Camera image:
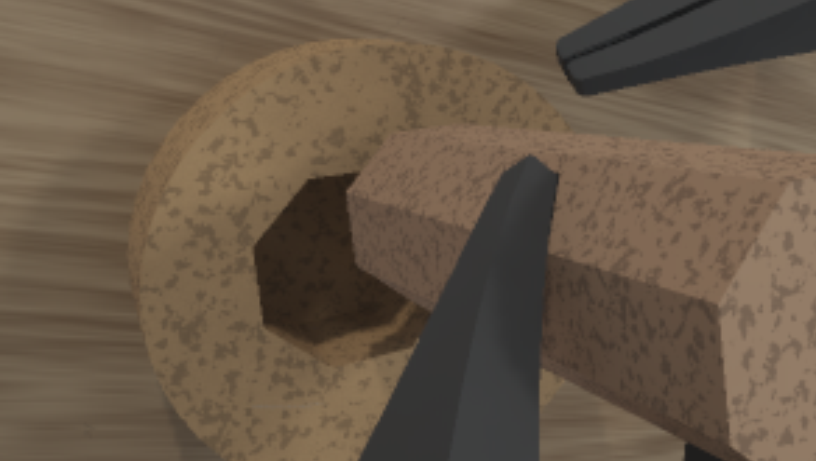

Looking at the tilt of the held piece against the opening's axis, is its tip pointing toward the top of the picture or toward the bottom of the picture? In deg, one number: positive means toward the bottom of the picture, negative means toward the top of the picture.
3
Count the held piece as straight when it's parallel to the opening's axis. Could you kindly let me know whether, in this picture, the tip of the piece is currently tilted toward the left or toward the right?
The tip is tilted toward the left.
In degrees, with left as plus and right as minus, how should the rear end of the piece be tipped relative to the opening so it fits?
+3°
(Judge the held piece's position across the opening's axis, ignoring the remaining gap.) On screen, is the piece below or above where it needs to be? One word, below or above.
above
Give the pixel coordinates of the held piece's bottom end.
(436, 212)
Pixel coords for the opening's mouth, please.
(361, 266)
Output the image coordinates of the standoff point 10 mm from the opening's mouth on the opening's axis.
(374, 277)
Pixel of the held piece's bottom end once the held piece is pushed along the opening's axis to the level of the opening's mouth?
(424, 205)
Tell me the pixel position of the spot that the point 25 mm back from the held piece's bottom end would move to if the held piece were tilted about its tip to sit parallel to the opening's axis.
(478, 234)
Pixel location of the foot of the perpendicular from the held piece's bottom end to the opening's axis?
(372, 275)
